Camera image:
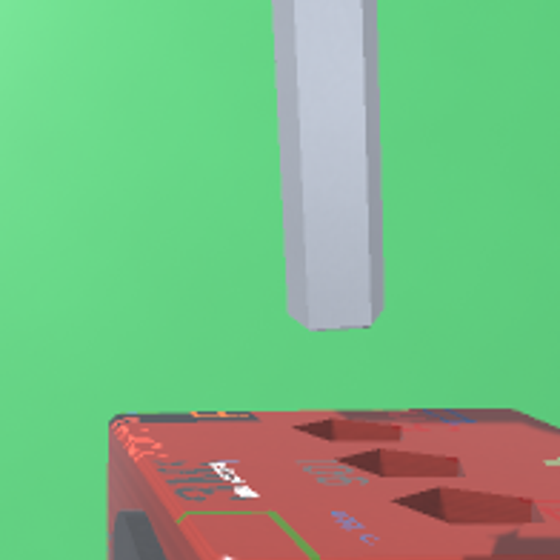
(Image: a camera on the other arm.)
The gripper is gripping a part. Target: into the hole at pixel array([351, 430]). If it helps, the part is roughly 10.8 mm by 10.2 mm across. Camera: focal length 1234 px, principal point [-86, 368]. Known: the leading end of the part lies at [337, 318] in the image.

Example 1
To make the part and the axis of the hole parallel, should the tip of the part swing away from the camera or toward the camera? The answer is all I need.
Toward

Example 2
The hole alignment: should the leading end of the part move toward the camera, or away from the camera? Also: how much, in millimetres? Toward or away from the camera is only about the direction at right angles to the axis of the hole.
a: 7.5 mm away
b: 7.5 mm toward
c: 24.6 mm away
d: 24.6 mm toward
b

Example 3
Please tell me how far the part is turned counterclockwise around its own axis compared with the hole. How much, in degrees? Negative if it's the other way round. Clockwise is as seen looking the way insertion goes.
-14
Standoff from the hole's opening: 11.6 mm
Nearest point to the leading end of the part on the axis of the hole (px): [355, 327]
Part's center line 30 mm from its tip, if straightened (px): [347, 52]
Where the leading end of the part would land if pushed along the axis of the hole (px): [333, 416]
